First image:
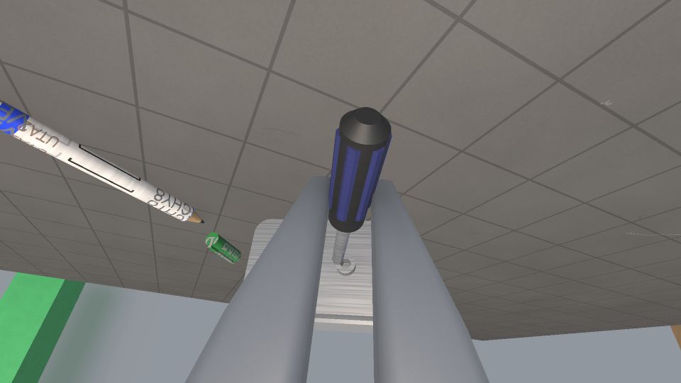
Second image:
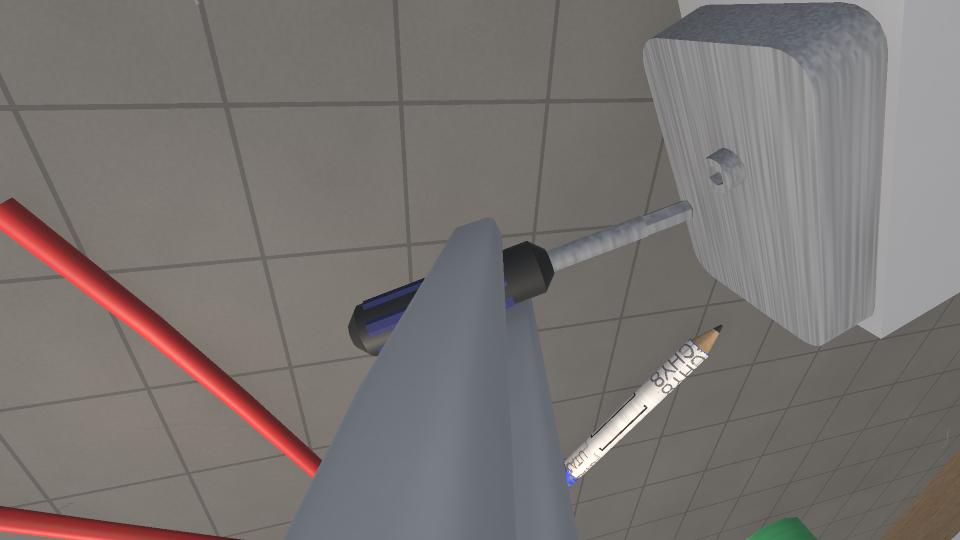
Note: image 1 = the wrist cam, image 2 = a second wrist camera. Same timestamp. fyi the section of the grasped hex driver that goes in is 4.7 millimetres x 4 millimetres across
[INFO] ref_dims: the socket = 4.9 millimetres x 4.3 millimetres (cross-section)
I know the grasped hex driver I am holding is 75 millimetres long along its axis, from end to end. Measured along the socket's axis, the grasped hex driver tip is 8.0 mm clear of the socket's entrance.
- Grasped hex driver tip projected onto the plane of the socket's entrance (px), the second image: (721, 188)
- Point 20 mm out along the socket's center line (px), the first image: (341, 246)
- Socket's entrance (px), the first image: (345, 263)
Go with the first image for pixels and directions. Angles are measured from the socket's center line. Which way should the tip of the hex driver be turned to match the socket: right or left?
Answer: Right
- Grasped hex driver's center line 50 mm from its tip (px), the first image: (352, 186)
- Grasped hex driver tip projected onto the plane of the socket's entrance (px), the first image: (339, 266)
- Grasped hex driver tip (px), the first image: (337, 260)
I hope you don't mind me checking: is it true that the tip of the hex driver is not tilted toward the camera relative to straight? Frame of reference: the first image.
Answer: No
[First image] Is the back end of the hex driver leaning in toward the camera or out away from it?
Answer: away
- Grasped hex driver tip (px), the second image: (688, 209)
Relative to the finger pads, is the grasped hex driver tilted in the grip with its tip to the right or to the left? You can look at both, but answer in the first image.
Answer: Left
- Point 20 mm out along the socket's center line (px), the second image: (631, 227)
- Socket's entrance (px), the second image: (714, 175)
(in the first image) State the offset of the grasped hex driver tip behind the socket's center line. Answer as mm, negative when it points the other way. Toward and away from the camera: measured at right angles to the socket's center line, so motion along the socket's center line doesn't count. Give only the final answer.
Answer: -0.4
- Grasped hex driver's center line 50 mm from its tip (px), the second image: (464, 293)
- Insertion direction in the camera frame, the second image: [0.85, -0.53, -0.05]
